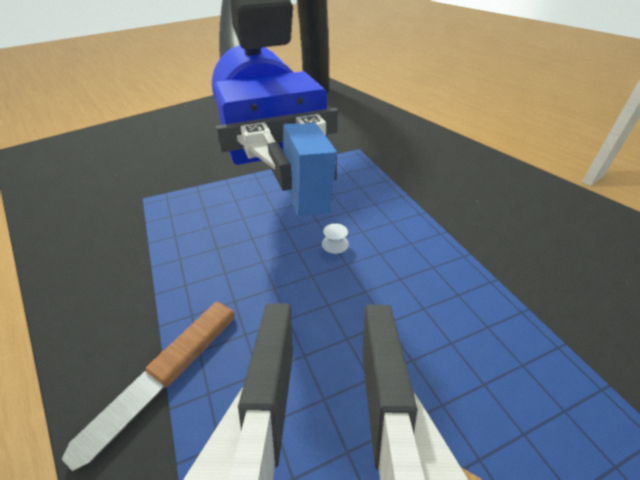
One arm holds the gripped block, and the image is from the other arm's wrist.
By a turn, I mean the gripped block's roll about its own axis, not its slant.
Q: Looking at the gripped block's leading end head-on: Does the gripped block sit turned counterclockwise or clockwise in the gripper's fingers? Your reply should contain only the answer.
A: clockwise
